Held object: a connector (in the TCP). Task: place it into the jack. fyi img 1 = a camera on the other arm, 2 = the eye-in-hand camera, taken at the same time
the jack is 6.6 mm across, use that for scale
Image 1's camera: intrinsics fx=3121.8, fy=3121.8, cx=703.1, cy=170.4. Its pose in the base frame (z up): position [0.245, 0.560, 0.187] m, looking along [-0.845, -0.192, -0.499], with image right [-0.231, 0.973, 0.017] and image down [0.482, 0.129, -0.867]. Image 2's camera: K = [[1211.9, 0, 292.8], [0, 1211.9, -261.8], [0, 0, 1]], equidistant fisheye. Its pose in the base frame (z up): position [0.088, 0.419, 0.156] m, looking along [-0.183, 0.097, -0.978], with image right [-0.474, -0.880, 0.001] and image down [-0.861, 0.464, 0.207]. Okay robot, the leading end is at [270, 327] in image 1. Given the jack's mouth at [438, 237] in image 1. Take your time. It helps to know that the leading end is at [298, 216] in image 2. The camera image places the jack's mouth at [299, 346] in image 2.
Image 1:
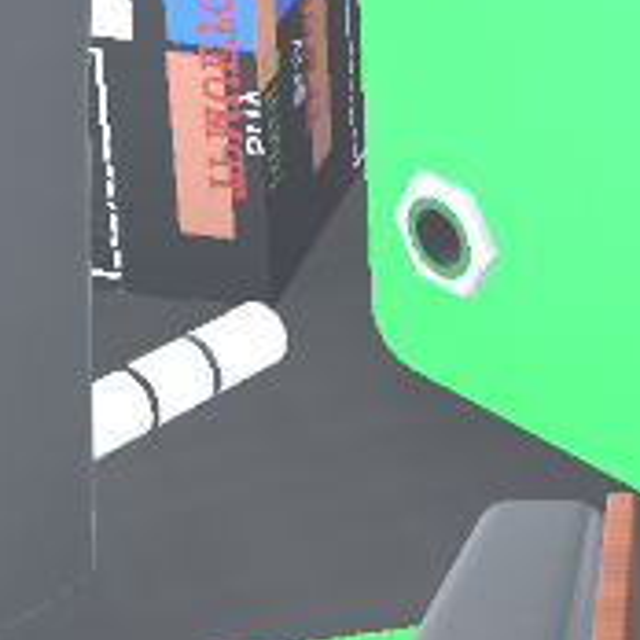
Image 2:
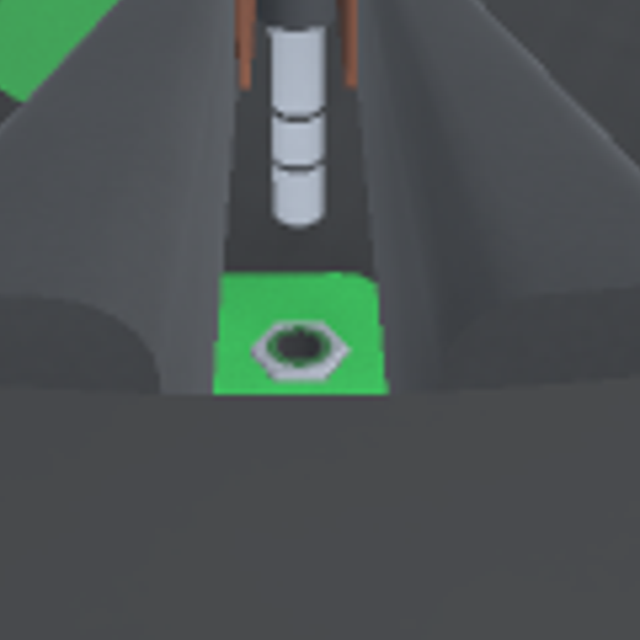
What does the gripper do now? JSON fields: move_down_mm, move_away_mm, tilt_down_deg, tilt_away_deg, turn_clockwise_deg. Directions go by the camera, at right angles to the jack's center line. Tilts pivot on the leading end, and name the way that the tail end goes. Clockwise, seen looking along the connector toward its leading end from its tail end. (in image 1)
{"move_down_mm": 0.0, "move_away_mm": 0.0, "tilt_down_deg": 0, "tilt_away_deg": 0, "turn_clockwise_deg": 0}
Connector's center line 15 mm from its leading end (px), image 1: [150, 391]
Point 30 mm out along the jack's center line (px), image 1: [214, 357]
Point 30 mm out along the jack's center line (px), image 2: [298, 172]
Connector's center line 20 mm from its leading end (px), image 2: [297, 85]
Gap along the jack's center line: 22.9 mm
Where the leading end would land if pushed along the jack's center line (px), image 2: [299, 346]
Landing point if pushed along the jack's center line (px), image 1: [438, 238]
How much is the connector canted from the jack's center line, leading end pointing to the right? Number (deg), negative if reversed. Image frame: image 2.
0.0
